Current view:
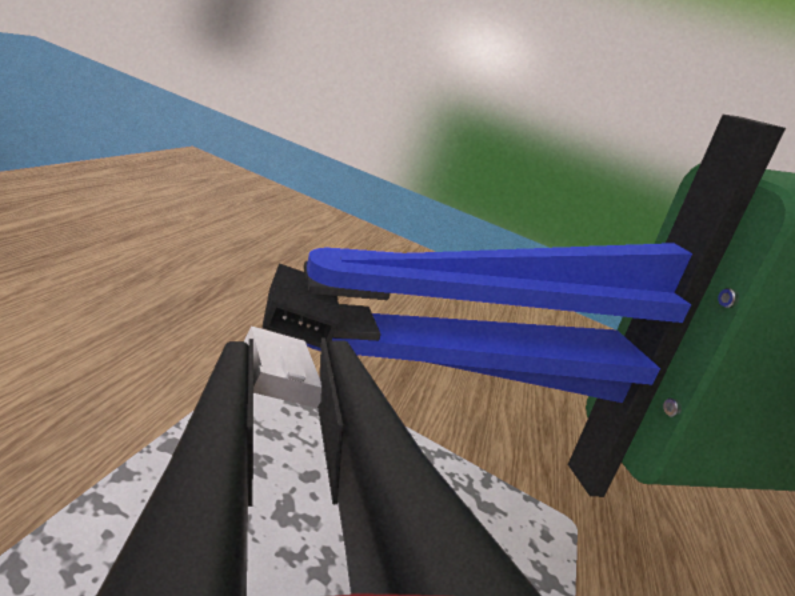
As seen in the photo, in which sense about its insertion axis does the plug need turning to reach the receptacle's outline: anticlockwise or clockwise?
anticlockwise

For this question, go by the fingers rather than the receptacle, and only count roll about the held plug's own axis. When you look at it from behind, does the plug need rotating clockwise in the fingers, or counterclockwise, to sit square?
counterclockwise

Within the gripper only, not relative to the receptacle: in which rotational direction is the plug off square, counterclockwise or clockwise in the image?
Clockwise

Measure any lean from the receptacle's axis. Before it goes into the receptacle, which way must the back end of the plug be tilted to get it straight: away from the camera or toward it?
The back end must be tilted 3° toward the camera.

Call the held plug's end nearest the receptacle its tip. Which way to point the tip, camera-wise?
Away from the camera.

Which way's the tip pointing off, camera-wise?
Toward the camera.

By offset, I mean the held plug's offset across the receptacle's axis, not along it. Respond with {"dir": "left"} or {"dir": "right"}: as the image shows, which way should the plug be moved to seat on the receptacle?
{"dir": "right"}

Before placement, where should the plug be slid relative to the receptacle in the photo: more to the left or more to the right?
It should be slid more to the right.

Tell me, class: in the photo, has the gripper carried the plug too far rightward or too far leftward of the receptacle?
It has carried it too far leftward.

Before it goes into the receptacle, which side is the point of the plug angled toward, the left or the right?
It's angled toward the left.
